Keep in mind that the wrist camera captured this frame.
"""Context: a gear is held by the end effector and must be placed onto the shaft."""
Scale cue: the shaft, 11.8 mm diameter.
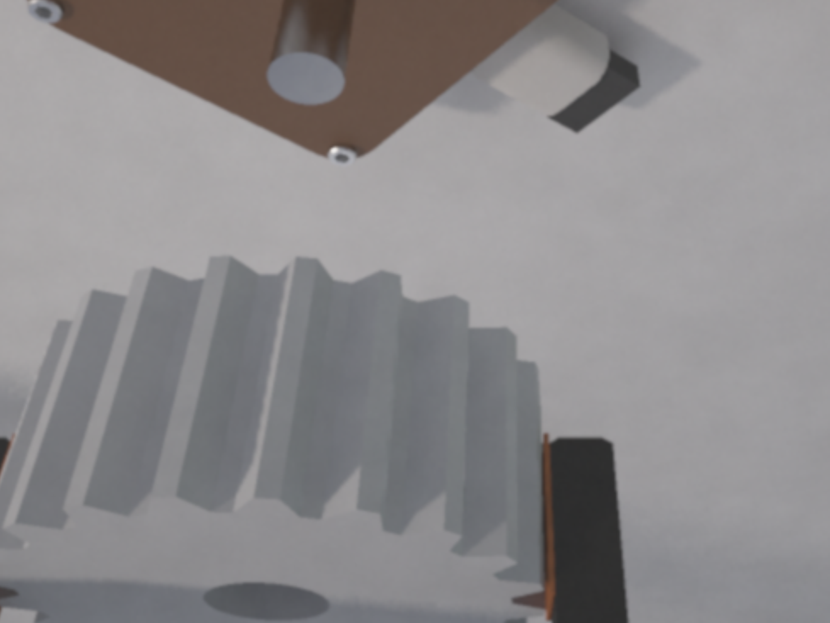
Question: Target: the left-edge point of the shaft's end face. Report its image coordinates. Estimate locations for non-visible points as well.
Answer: (267, 73)
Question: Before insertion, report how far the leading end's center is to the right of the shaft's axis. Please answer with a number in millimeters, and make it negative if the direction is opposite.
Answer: 5.7
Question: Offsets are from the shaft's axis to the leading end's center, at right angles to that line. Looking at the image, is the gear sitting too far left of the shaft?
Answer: No
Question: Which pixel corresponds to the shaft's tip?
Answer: (305, 79)
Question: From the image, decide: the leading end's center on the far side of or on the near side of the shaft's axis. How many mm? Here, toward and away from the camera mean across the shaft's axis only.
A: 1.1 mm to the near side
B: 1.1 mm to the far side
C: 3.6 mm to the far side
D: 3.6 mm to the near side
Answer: D
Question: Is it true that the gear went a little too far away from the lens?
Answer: No
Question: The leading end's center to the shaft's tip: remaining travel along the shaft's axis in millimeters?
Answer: 51.2 mm
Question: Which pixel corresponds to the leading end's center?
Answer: (300, 388)
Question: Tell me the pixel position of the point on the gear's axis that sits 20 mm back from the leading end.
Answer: (271, 573)
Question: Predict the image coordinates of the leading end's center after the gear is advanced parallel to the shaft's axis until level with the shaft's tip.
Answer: (345, 69)
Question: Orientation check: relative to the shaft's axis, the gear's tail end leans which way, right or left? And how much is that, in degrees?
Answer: left, 0.7 degrees
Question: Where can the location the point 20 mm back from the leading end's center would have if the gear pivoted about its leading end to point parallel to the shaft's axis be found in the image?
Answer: (273, 573)
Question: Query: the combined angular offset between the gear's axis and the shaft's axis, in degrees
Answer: 0.7 degrees
